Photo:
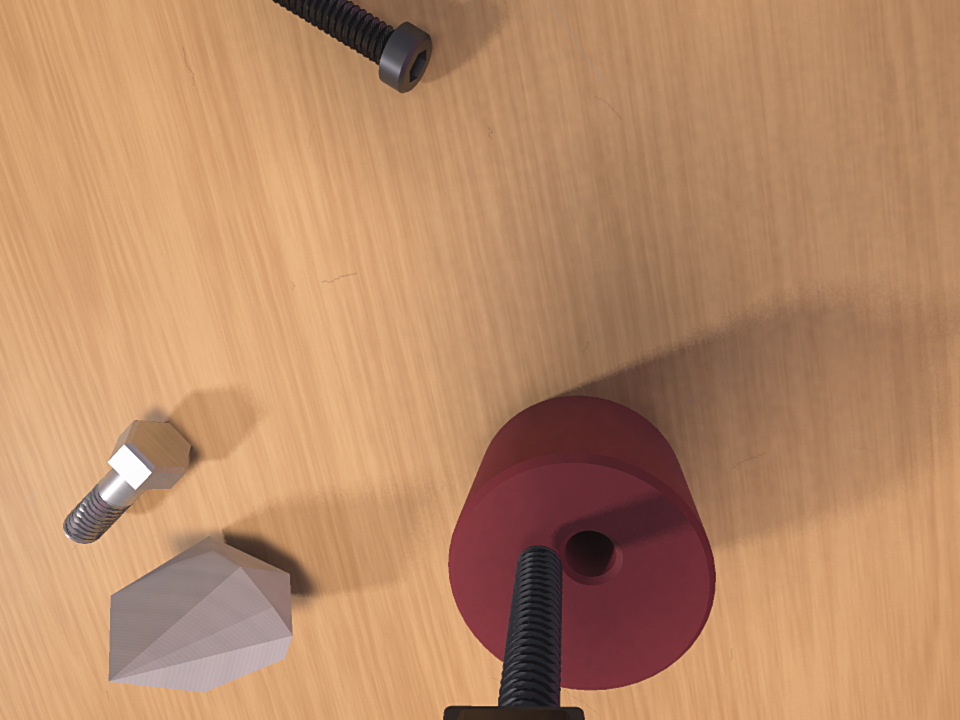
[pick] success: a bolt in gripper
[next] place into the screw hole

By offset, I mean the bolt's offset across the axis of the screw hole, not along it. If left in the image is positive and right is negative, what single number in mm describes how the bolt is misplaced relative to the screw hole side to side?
+8.7 mm

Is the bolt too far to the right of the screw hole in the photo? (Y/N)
N
